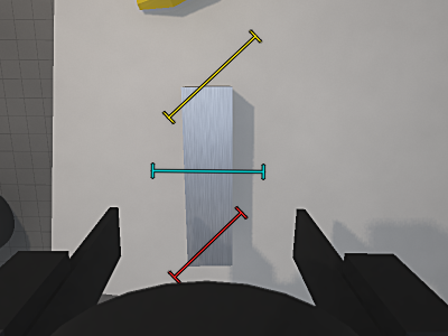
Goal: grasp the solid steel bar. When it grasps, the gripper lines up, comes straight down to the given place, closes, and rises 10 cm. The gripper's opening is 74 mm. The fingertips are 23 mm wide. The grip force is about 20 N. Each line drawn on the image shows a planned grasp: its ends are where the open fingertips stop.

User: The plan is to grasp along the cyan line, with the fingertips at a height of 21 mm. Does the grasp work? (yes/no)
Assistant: yes
